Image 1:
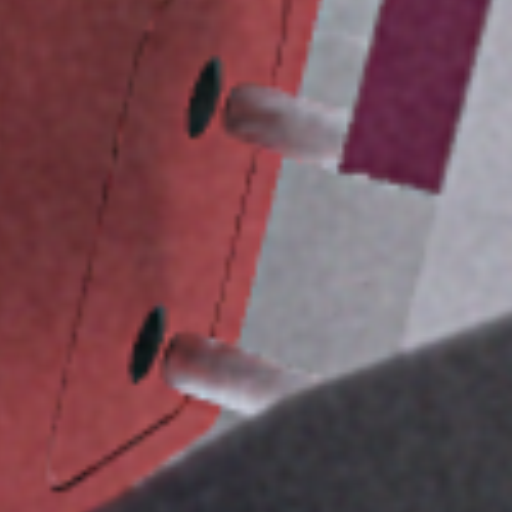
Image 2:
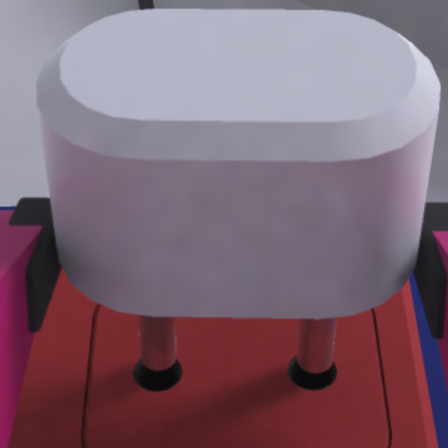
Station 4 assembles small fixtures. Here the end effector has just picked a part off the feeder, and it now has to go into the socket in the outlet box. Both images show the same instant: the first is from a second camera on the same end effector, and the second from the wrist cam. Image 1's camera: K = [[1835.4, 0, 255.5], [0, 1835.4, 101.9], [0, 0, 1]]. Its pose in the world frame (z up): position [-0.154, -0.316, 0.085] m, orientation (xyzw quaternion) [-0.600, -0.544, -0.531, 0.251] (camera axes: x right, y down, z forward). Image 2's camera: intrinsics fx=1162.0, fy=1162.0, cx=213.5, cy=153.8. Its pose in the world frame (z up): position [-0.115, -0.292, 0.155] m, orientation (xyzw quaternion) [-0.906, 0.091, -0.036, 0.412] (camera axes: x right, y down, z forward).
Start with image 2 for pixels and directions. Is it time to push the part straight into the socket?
Yes. It's lined up and straight, so push it straight in.
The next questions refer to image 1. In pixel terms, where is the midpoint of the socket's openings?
(176, 222)
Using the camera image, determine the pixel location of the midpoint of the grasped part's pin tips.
(201, 233)
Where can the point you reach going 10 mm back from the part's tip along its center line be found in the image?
(328, 275)
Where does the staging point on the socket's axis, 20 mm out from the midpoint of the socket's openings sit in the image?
(434, 308)
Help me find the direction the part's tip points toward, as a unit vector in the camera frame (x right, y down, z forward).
[-0.91, -0.28, 0.31]
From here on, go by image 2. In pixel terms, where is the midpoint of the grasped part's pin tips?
(236, 360)
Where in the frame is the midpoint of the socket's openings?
(234, 371)
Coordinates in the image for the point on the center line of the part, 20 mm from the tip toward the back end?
(237, 244)
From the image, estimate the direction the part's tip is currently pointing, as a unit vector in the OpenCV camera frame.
[0.01, 0.75, 0.66]
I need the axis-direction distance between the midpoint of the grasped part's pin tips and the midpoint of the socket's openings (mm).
2.0
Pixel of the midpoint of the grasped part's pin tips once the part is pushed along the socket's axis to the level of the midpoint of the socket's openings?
(236, 370)
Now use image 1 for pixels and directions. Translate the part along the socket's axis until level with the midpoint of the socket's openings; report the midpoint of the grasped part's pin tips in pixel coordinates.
(176, 224)
